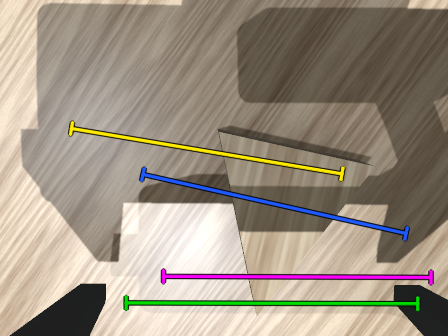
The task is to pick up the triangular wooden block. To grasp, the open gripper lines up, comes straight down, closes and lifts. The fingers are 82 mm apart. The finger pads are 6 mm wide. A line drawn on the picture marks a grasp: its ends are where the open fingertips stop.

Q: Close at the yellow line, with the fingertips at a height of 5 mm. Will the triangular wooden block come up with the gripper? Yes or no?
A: No
